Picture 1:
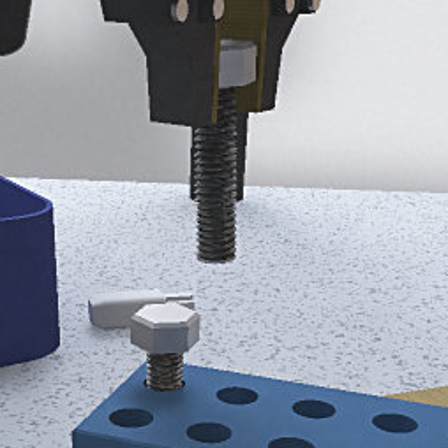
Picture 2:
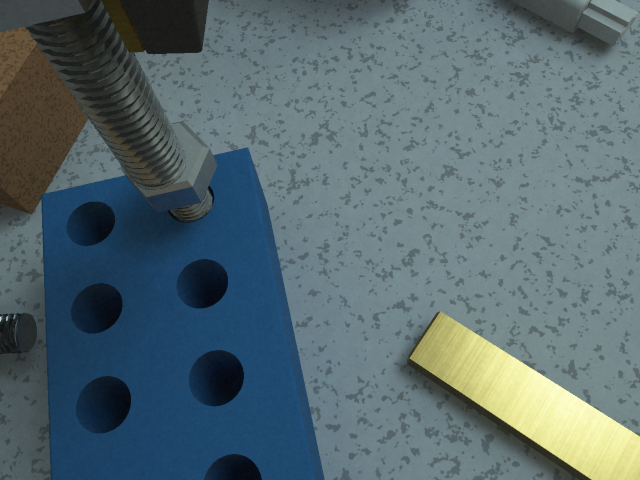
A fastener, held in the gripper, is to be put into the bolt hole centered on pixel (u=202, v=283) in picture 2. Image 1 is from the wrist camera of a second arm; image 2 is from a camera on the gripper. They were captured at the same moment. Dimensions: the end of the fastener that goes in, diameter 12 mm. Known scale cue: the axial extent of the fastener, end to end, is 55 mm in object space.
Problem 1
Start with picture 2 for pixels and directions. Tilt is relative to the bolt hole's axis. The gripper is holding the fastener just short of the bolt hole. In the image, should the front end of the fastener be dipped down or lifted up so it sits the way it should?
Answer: up
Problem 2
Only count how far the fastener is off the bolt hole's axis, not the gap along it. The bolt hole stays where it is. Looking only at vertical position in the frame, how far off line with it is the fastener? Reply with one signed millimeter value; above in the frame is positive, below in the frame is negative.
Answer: +10.4 mm
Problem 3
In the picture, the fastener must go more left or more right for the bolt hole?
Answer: More left
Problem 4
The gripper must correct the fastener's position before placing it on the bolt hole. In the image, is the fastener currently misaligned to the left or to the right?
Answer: To the right
